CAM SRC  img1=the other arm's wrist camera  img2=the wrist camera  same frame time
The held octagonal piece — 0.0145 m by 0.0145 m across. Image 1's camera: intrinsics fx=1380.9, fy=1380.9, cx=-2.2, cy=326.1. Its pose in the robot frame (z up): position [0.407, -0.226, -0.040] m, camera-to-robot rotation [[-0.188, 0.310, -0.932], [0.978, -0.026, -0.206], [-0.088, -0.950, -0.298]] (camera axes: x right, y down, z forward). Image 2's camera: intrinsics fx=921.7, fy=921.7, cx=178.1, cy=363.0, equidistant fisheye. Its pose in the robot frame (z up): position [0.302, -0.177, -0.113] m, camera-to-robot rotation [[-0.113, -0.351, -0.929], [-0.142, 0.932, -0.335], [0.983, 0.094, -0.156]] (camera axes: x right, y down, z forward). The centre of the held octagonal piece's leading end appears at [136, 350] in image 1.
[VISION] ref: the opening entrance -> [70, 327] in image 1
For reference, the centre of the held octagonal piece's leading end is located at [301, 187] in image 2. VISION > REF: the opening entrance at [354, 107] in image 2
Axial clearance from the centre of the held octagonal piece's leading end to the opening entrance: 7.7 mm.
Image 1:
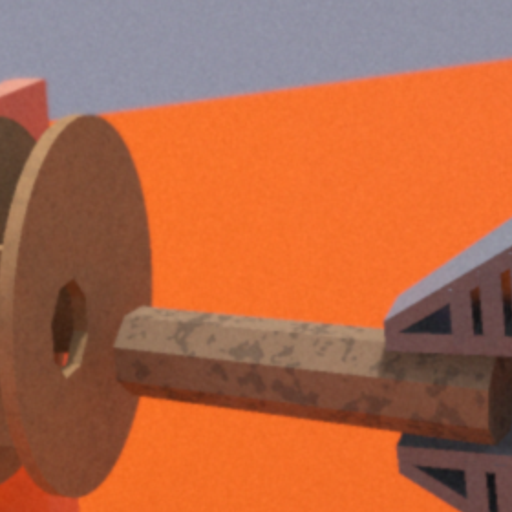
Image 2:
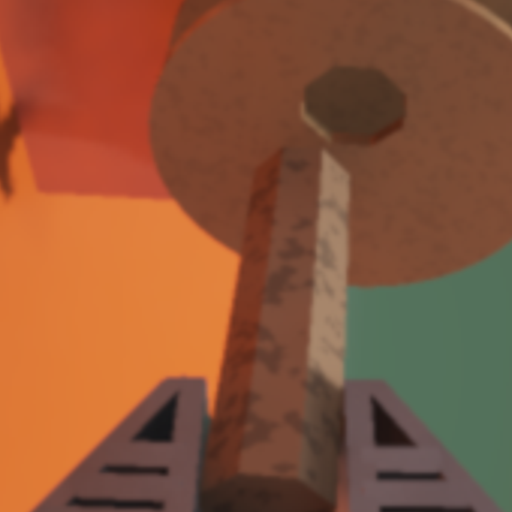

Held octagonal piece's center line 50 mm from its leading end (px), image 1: [417, 383]
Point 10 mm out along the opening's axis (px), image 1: [126, 330]
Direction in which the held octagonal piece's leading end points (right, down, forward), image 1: [-0.80, -0.09, 0.59]
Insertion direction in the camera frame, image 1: [-0.91, -0.05, 0.42]
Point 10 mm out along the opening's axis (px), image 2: [351, 150]
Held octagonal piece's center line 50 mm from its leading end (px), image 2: [276, 427]
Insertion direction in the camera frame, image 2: [0.16, -0.82, 0.54]
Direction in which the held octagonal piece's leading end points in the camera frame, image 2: [0.16, -0.69, 0.70]
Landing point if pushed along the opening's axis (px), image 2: [305, 154]
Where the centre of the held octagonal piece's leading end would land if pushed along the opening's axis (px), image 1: [95, 348]
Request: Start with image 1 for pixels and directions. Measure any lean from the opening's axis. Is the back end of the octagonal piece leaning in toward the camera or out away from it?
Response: toward
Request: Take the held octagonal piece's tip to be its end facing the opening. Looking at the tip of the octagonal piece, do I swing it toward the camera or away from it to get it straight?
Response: Toward
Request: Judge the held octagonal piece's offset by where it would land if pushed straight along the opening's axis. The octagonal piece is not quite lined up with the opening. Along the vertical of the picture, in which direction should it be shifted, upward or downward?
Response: Upward
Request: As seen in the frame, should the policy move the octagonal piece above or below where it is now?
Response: Above
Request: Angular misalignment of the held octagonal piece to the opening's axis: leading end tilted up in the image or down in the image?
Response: Up
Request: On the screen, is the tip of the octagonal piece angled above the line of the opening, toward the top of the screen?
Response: Yes
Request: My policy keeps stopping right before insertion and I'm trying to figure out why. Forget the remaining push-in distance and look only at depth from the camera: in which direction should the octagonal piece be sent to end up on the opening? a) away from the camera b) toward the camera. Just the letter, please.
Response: b
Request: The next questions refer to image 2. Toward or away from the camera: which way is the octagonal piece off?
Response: Away from the camera
